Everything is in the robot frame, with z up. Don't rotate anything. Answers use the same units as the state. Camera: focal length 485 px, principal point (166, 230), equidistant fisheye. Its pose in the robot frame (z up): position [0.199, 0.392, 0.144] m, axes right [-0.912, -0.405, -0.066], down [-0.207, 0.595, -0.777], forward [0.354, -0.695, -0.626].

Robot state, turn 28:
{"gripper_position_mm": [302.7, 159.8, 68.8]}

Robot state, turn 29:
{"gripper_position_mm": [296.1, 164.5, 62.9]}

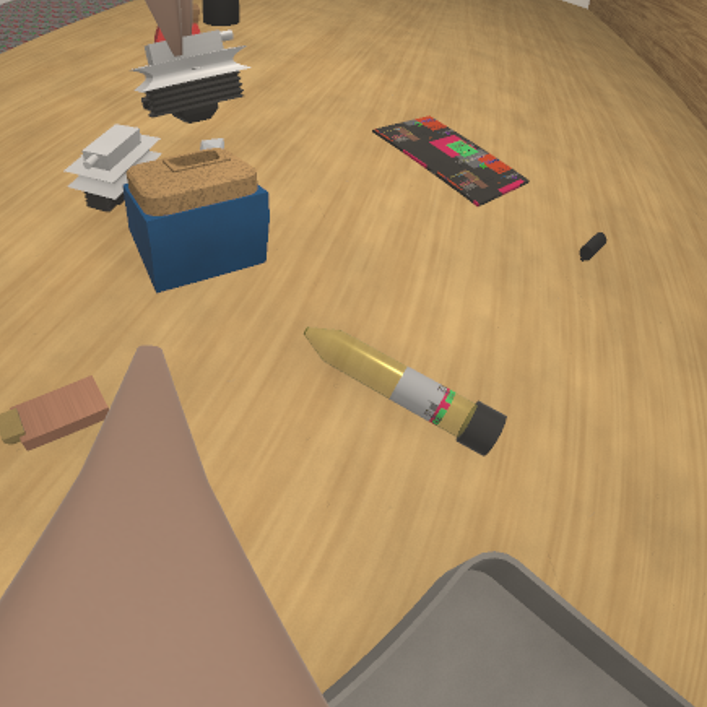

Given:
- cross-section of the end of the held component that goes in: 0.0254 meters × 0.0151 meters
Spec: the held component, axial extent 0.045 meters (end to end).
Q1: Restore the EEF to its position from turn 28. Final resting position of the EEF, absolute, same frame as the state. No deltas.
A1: [302.7, 159.8, 68.8]
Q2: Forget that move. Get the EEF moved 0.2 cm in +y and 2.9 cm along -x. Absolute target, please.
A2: [267.1, 166.5, 62.9]
